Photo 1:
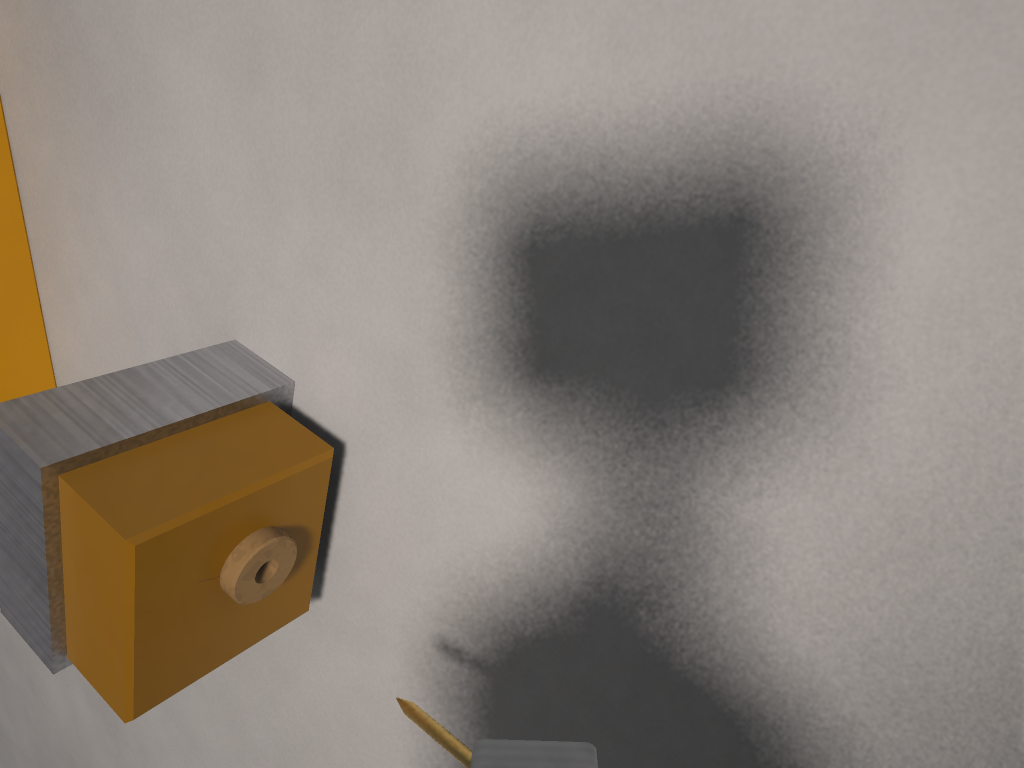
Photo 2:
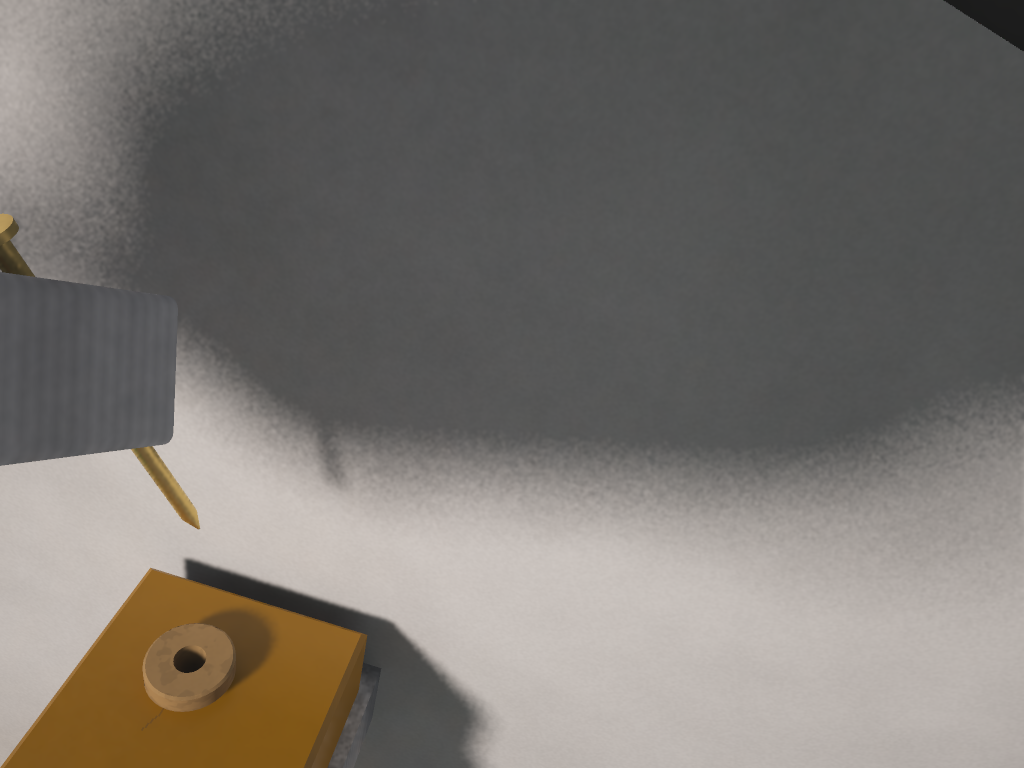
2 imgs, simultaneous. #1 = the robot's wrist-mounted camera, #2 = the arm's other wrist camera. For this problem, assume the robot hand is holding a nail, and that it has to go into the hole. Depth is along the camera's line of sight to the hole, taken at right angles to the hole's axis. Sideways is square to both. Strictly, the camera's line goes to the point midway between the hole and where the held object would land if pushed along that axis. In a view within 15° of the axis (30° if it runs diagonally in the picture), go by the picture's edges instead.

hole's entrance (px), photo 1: (266, 571)
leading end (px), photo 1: (397, 698)
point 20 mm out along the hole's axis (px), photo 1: (343, 638)
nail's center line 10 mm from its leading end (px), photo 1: (435, 730)
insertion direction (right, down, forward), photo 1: [-0.77, -0.46, 0.44]
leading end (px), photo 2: (199, 528)
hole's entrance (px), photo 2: (189, 658)
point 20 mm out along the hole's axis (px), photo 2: (184, 582)
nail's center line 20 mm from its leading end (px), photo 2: (131, 433)
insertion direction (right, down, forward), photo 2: [-0.20, 0.78, 0.60]
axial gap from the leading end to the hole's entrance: 33.1 mm
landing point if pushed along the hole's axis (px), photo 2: (205, 662)
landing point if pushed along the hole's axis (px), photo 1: (266, 582)

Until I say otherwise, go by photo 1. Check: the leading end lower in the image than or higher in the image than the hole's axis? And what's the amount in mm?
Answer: 1.4 mm lower

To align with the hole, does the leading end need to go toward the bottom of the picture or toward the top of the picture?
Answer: up

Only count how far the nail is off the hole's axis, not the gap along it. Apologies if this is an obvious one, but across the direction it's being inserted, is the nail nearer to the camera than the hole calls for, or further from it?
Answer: further

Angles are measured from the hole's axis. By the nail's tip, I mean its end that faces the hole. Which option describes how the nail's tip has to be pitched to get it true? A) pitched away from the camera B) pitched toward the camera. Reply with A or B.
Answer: B

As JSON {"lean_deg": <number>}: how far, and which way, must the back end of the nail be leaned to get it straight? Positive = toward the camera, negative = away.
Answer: {"lean_deg": -21}

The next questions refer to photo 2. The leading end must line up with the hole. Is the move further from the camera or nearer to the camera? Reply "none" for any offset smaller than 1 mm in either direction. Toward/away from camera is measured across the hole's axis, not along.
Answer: further

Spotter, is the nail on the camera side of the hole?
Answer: Yes
